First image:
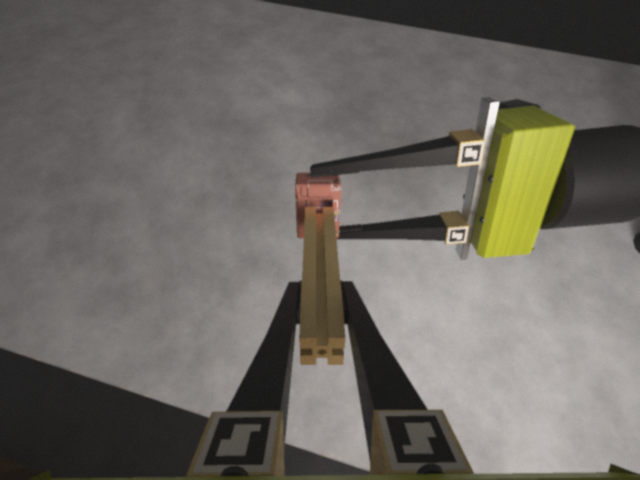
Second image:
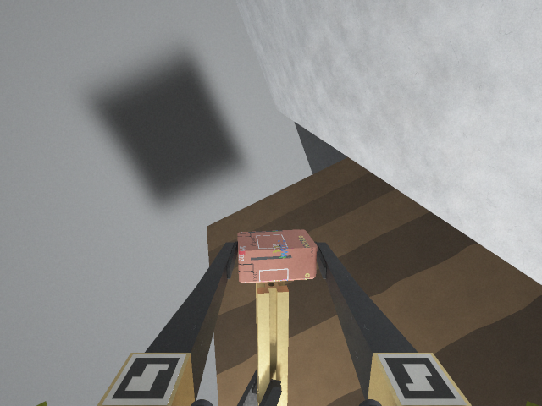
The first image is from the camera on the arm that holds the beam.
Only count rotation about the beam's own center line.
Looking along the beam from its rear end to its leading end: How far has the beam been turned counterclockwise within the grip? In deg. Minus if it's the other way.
0
